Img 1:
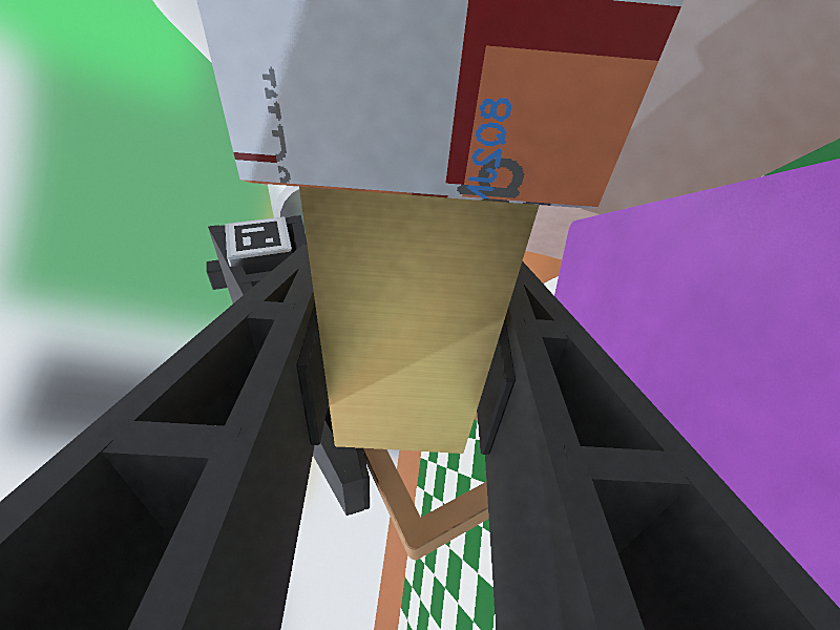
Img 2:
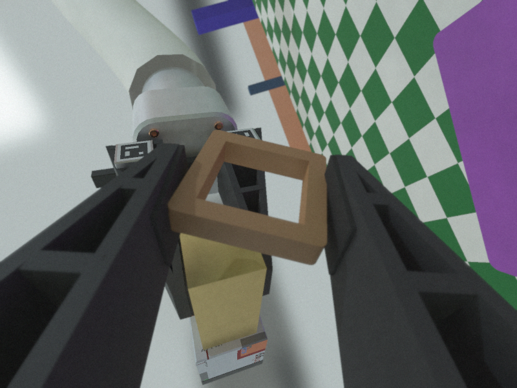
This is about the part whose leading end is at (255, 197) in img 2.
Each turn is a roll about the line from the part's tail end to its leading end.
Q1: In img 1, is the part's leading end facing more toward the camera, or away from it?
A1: Toward

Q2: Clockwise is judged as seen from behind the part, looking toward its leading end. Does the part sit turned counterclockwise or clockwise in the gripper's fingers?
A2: Clockwise

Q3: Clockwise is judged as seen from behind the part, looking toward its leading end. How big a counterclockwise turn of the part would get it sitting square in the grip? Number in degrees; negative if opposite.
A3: 9

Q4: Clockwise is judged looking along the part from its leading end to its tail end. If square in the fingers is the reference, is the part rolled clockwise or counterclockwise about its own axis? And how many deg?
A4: Counterclockwise, 9°
